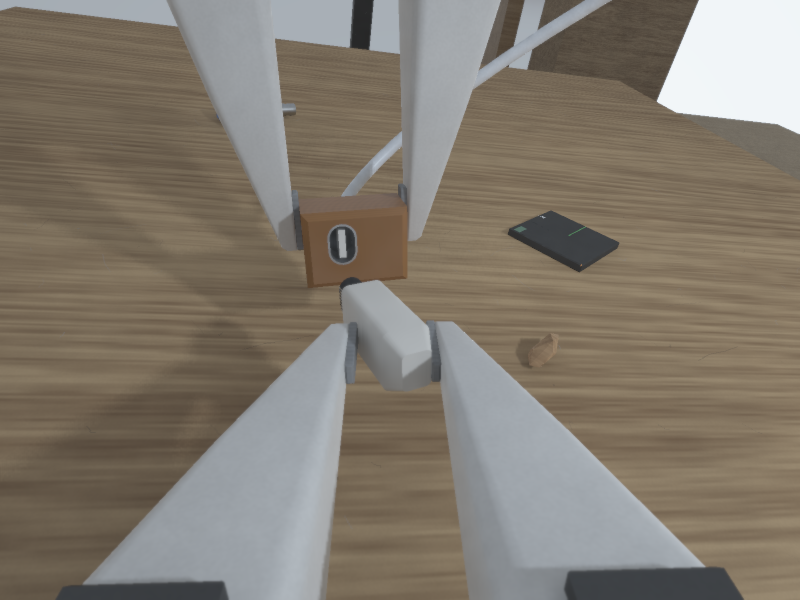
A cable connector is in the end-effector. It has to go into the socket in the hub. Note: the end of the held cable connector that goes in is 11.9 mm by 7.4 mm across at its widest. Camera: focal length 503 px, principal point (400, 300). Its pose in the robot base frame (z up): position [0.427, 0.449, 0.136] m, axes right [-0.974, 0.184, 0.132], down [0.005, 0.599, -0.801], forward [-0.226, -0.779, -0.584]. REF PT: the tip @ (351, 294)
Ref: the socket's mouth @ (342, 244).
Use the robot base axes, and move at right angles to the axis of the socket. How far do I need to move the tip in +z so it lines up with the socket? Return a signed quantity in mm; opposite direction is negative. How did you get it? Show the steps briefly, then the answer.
Move right ≈ 1.9 mm, along [-0.95, -0.06, 0.30]
Move away from the camera ≈ -9.5 mm, along [-0.31, 0.18, -0.94]
z: 1.9 × 0.3 + -9.5 × -0.94 = 9.5 mm
Final answer: 9.5
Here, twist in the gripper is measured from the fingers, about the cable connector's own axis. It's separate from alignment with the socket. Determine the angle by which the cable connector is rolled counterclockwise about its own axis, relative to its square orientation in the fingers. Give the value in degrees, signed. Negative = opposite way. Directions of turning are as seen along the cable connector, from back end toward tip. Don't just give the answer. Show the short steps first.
Across its tip, its midline runs from (339, 297) to (362, 292)
Square in the fingers, that would run from (339, 297) to (362, 292)
So it's rolled about 0°
Final answer: 0
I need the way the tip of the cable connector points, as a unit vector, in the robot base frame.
[0.22, -0.95, -0.22]
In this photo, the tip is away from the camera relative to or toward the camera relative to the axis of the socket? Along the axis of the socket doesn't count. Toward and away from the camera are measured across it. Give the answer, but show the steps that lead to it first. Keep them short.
Tip at (351, 294), socket at (342, 244)
Gap along the axis ≈ 17.8 mm
Pushed straight in, it lands at (344, 272)
Its miss has a component of 26.7 px away from the camera
Scale that way ≈ 2.82 px/mm
Offset = 26.7 / 2.82 = 9.5 mm
Final answer: away
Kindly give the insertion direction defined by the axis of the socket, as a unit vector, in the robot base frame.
[0.00, -0.98, -0.19]
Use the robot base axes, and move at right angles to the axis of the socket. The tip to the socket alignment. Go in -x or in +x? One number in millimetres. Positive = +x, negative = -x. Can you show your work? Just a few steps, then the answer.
Move right ≈ 1.9 mm, along [-0.95, -0.06, 0.30]
Move away from the camera ≈ -9.5 mm, along [-0.31, 0.18, -0.94]
x: 1.9 × -0.95 + -9.5 × -0.31 = 1.1 mm
Final answer: 1.1
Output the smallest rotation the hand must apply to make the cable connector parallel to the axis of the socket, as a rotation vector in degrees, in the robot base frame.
[-2, 2, -12]
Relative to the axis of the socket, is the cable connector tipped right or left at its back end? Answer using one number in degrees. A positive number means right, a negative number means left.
13
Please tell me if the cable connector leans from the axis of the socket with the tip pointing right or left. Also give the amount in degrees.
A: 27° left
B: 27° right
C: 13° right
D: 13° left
D
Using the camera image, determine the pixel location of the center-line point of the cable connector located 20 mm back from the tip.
(375, 323)
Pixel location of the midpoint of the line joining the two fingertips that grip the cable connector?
(392, 329)
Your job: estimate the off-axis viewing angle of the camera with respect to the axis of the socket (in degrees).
21
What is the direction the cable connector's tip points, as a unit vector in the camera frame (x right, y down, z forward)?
[-0.41, -0.39, 0.82]
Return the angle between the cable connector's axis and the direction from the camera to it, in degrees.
31
